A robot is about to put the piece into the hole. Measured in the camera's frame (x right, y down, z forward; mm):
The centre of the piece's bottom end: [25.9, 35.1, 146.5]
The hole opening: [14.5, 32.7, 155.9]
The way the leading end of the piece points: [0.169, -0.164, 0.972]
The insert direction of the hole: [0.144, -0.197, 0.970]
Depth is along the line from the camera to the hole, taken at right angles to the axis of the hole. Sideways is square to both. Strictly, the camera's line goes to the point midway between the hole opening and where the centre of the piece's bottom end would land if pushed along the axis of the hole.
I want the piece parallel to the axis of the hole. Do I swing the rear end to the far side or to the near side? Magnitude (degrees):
2° to the far side
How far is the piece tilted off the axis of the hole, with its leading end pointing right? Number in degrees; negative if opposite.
1
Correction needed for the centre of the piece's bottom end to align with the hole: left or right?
left
